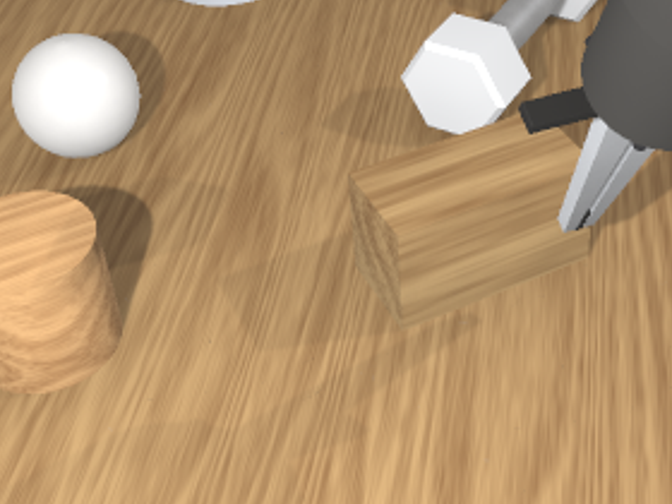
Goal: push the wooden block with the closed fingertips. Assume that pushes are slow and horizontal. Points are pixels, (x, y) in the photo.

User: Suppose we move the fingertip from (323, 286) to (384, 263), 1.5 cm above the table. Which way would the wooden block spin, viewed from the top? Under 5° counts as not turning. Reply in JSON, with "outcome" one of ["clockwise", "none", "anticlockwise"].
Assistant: {"outcome": "none"}
